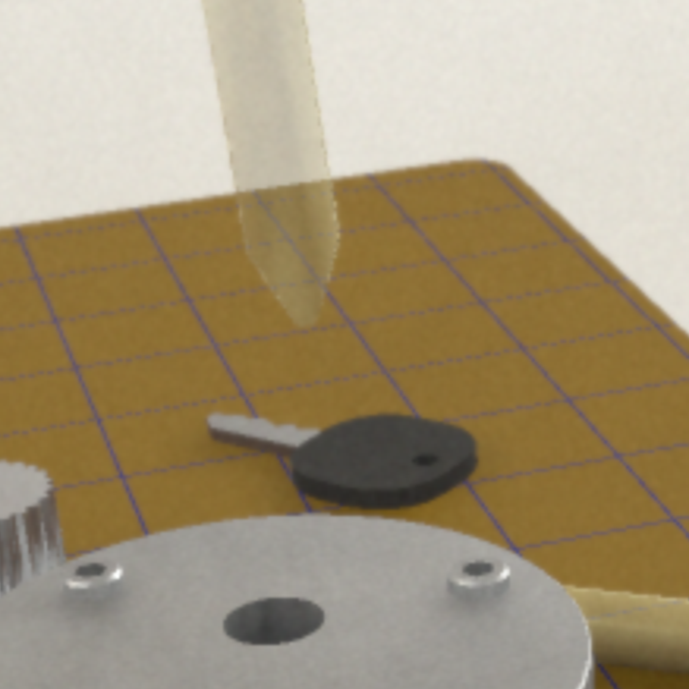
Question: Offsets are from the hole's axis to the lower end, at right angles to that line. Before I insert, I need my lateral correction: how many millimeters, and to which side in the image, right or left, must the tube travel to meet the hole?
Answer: 6.6 mm, left

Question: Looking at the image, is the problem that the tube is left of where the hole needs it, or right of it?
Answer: It's right of it.

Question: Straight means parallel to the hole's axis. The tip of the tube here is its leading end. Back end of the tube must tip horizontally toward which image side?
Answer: Right

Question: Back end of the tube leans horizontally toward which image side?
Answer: Left

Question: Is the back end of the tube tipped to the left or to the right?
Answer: left

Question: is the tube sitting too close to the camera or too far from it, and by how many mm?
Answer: too far from the camera, 3.6 mm

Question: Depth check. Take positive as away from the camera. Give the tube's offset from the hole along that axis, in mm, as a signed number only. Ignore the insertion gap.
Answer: +3.6

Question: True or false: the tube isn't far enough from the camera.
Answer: False
